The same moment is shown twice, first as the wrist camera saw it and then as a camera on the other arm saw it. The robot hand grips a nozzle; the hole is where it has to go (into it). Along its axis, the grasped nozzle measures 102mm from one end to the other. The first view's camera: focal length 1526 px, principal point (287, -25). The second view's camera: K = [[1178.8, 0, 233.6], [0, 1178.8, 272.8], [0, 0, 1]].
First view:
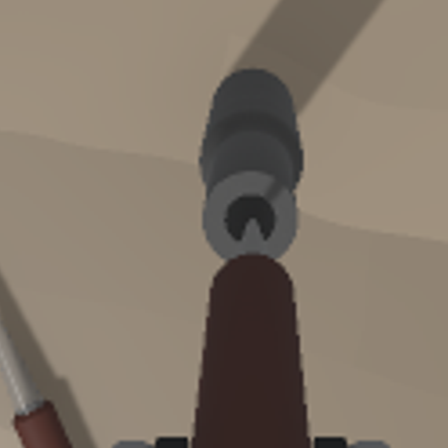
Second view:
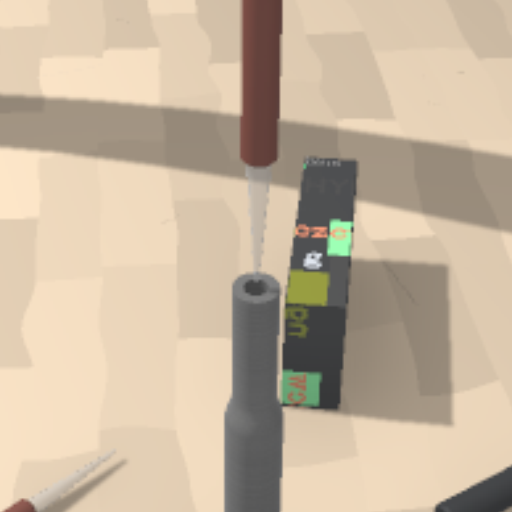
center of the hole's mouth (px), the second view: (256, 287)
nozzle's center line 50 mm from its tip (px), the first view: (251, 333)
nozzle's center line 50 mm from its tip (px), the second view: (260, 103)
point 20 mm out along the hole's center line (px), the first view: (249, 255)
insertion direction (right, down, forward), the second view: [0.00, 0.79, 0.62]
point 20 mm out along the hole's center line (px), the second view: (257, 221)

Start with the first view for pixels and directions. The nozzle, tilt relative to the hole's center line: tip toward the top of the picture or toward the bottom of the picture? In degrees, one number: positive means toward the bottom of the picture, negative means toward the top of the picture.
0.1

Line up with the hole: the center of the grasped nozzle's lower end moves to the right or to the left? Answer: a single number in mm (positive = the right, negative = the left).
0

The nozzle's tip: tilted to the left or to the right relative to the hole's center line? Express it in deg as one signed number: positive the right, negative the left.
-0.1
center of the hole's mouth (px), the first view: (250, 219)
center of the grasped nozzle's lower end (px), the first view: (252, 223)
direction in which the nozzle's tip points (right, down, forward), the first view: [-0.02, -0.04, 1.00]
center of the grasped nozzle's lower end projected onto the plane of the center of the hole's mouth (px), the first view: (252, 219)
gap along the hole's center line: 2 mm
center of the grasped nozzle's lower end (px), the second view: (256, 280)
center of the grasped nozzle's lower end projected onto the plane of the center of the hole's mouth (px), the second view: (256, 288)

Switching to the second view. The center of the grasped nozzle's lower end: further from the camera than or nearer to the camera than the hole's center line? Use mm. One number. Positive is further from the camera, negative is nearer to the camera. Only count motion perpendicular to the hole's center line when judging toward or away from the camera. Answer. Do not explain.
0
